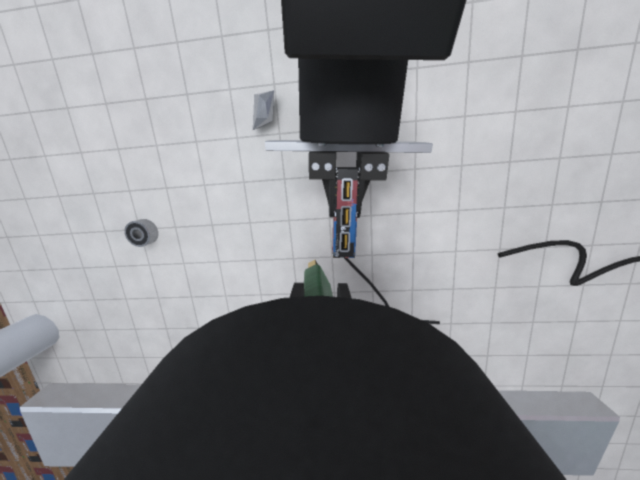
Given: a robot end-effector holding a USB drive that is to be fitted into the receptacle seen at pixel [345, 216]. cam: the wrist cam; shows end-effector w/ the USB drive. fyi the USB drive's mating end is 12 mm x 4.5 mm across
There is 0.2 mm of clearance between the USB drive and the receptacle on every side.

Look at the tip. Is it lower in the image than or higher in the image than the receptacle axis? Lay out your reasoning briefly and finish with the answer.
Tip at (316, 270), receptacle at (345, 216)
Gap along the axis ≈ 41.5 mm
Pushed straight in, it lands at (318, 247)
Its miss has a component of 30.4 px toward the bottom of the picture
Scale that way ≈ 1.4 px/mm
Offset = 30.4 / 1.4 = 21.7 mm
So: lower
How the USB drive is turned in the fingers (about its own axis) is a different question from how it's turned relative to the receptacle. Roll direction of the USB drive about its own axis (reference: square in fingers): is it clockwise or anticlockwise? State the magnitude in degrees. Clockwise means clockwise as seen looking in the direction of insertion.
anticlockwise, 28°
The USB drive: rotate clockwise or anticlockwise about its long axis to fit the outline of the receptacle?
clockwise
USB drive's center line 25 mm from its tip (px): (318, 290)
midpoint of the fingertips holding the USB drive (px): (320, 298)
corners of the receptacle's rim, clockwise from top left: (342, 207), (349, 207), (348, 225), (341, 225)
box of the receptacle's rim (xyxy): [341, 207, 349, 225]
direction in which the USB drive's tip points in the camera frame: [-0.05, -0.24, 0.97]
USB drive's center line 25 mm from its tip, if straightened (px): (315, 292)
